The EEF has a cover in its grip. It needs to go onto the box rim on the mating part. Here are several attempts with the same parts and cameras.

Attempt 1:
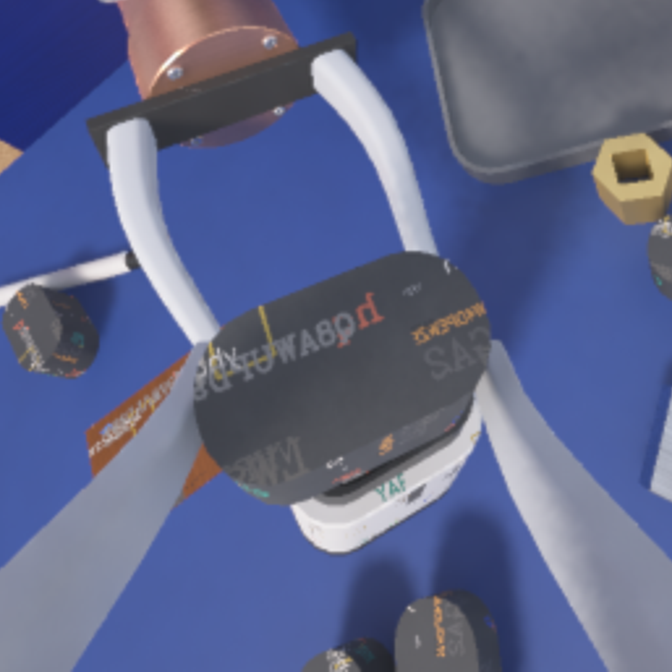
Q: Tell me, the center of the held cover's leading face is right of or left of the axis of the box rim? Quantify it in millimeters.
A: 8 mm left
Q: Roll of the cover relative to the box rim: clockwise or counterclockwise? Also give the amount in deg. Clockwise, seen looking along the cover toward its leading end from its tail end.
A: 4° clockwise
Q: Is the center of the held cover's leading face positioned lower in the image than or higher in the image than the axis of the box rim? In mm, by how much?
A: 4 mm lower
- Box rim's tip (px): (384, 413)
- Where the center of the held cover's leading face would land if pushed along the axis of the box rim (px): (349, 433)
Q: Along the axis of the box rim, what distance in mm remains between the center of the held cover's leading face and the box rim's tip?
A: Unclear when looking along the axis: probably 24 to 42 mm. A look from the side would help.

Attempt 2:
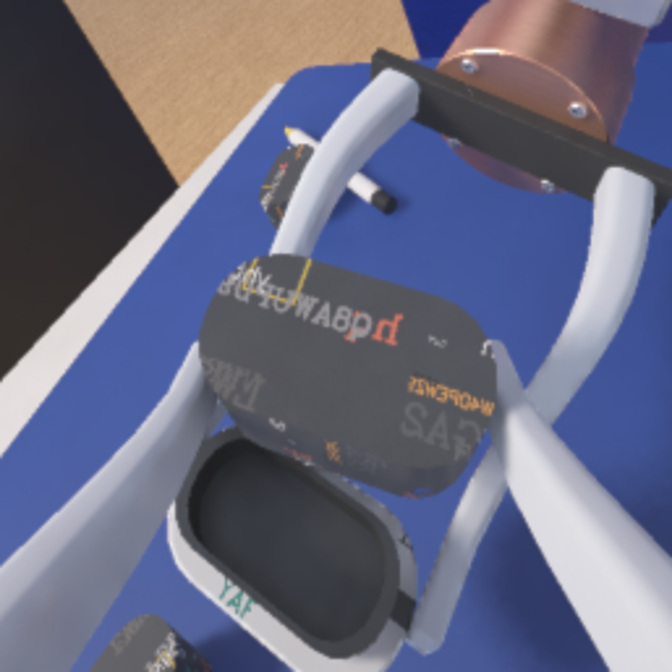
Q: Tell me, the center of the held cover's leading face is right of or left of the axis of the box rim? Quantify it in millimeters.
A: 12 mm right
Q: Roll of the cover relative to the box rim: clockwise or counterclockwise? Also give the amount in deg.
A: 13° counterclockwise
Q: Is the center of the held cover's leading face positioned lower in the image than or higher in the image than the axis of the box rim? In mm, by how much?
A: 20 mm higher
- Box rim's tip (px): (284, 530)
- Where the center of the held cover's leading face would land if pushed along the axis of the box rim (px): (350, 410)
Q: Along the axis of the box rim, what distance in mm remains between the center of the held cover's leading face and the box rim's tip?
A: Unclear when looking along the axis: probably 5 to 21 mm. A look from the side would help.

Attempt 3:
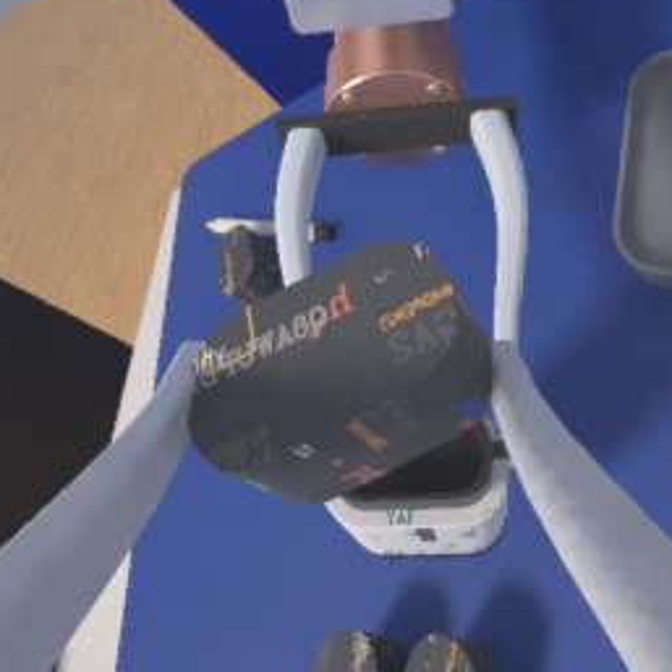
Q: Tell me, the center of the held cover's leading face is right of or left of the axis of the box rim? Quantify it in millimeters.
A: 0 mm
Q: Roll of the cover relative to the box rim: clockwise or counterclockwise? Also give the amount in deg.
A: 18° counterclockwise
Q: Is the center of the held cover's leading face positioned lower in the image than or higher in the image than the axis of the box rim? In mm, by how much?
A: 4 mm lower
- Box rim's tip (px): (407, 451)
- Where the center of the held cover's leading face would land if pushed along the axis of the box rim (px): (406, 468)
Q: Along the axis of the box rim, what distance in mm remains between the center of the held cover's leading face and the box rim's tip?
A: Unclear when looking along the axis: probably 54 to 75 mm. A look from the side would help.

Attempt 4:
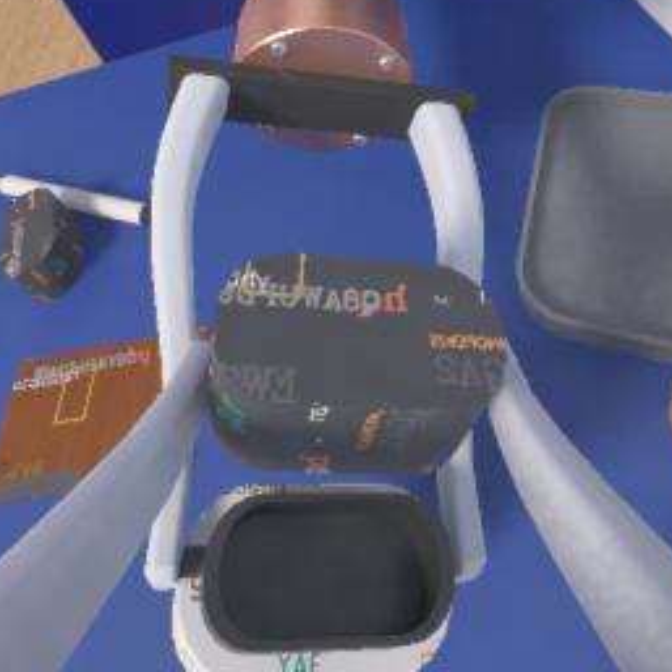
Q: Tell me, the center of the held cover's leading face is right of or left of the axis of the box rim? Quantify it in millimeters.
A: 1 mm left
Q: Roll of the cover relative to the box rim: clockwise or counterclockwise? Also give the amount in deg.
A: 2° clockwise
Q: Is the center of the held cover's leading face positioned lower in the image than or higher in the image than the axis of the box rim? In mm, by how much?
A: 24 mm higher
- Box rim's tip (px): (333, 565)
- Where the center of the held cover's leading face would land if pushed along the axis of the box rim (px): (331, 412)
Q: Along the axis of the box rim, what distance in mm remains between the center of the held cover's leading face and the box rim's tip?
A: Unclear when looking along the axis: probably 5 to 20 mm. A look from the side would help.

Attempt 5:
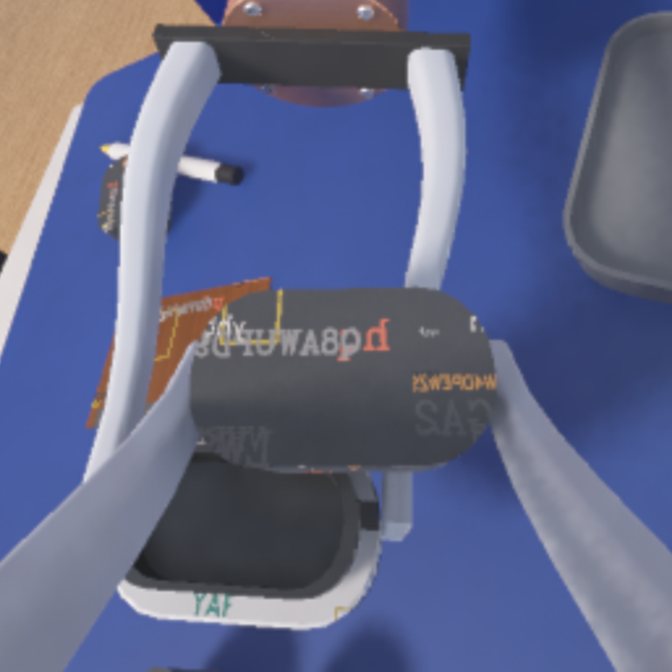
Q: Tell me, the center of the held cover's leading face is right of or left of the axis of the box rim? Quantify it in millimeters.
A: 21 mm right
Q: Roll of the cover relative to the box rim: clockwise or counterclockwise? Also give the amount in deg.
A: 3° counterclockwise
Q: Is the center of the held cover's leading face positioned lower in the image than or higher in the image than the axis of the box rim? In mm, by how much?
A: 19 mm higher
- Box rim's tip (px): (233, 516)
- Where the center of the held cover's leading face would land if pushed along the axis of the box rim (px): (352, 395)
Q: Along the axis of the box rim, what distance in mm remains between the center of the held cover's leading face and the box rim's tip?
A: Unclear when looking along the axis: probably 0 to 12 mm. A look from the side would help.

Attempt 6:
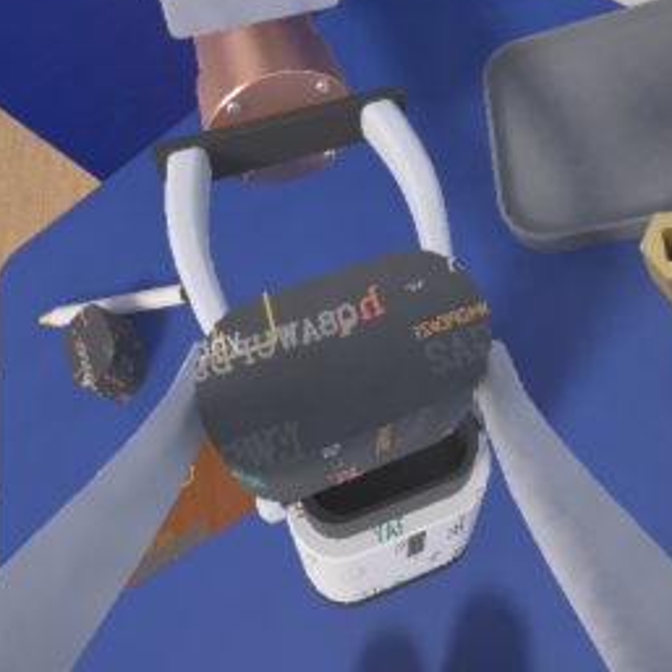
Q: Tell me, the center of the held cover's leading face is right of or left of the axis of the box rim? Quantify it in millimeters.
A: 8 mm left
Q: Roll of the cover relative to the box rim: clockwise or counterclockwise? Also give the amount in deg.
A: 1° counterclockwise
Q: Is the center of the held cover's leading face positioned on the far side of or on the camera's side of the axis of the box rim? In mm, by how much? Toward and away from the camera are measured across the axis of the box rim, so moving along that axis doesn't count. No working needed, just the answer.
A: 2 mm to the camera's side
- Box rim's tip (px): (387, 449)
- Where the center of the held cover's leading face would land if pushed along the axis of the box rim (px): (356, 464)
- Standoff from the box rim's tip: 39 mm

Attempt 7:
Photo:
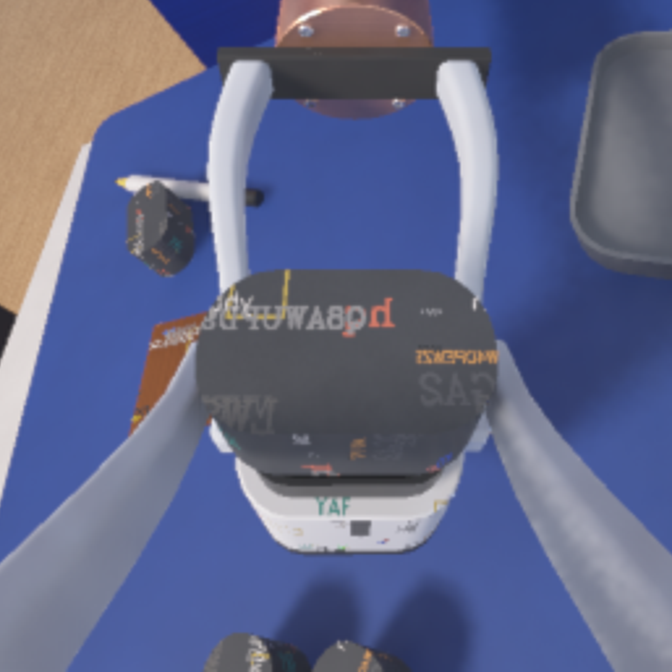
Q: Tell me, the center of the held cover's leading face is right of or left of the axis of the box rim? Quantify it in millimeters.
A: 0 mm
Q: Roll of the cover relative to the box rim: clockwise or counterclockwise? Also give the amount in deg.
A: 0°
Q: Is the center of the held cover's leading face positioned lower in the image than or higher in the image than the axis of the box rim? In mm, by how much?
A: 0 mm
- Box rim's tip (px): (350, 427)
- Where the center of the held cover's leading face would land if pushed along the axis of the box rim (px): (350, 427)
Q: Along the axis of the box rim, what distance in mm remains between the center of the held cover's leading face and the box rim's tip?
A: Unclear when looking along the axis: probably 17 to 34 mm. A look from the side would help.

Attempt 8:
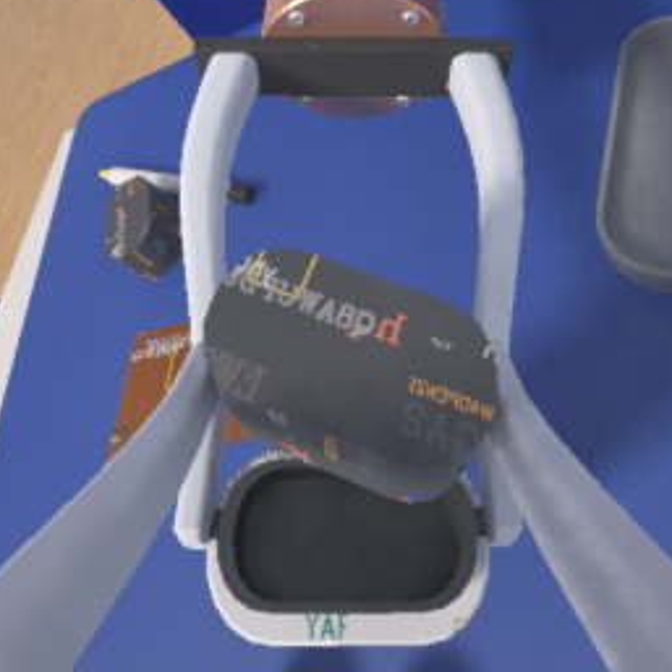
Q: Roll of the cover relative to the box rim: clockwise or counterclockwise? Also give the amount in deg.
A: 20° clockwise
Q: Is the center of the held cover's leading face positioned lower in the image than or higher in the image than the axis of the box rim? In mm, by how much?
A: 21 mm higher
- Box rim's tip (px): (347, 530)
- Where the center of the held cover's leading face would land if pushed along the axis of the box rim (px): (348, 397)
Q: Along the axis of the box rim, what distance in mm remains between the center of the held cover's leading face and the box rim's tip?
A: Unclear when looking along the axis: probably 0 to 11 mm. A look from the side would help.
